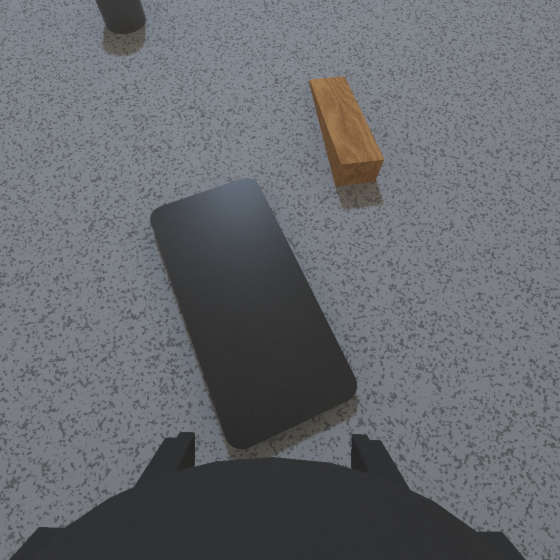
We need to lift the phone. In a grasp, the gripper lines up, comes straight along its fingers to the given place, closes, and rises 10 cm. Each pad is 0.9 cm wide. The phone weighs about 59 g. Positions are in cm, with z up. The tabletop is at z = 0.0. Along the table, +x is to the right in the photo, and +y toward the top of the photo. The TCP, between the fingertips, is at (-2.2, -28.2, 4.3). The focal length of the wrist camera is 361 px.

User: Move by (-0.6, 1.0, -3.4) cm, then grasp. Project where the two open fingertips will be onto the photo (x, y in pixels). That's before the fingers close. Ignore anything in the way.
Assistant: (198, 419) and (320, 421)

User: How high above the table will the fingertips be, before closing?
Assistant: 0.9 cm

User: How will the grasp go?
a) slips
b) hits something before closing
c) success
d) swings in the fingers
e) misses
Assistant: a
